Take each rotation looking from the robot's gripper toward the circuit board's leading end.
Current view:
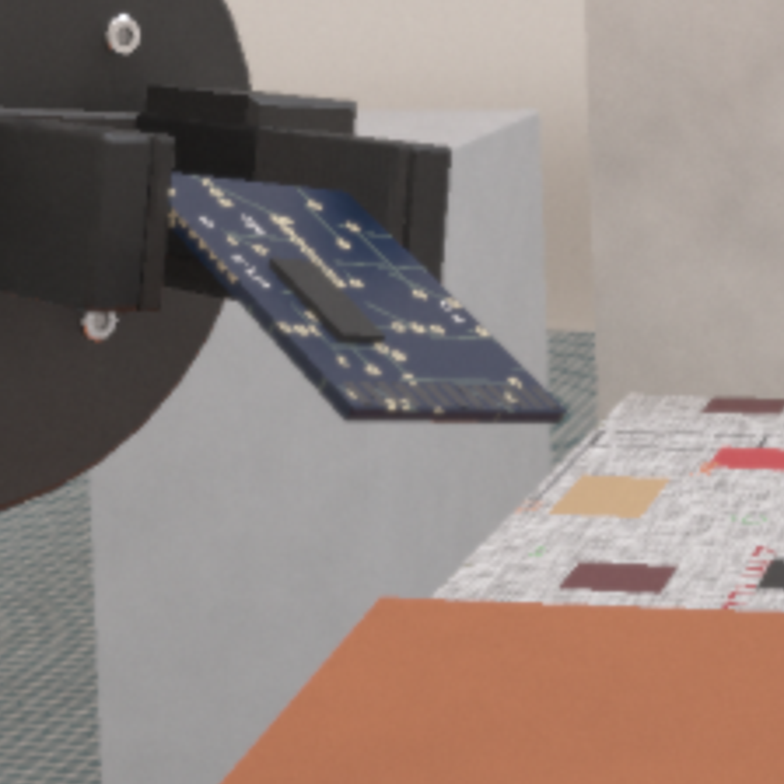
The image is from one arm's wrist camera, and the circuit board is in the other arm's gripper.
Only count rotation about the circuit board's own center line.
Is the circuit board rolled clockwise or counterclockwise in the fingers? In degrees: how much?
Counterclockwise, 5 degrees
